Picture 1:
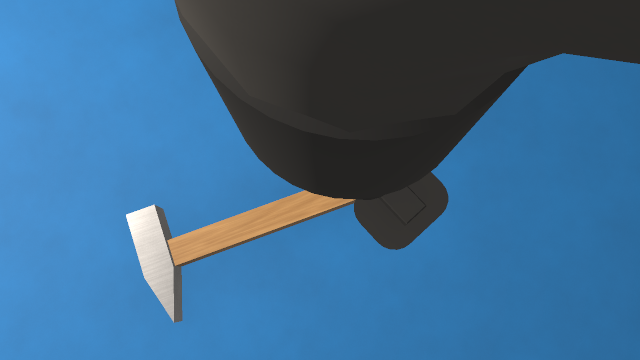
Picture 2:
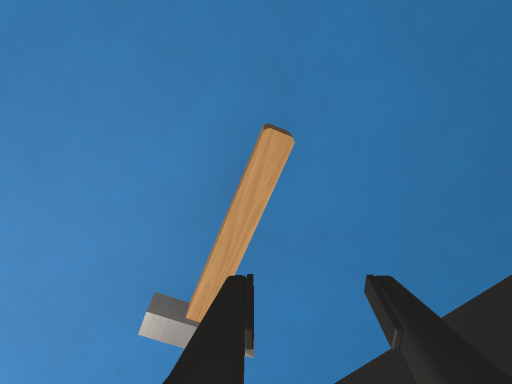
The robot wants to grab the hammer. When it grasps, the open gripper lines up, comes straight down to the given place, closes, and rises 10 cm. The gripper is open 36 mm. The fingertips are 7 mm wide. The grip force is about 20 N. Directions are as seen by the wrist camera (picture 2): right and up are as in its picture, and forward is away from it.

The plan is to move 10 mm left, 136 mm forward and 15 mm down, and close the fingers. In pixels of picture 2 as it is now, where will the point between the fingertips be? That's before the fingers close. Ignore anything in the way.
[266, 252]

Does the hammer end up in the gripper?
No
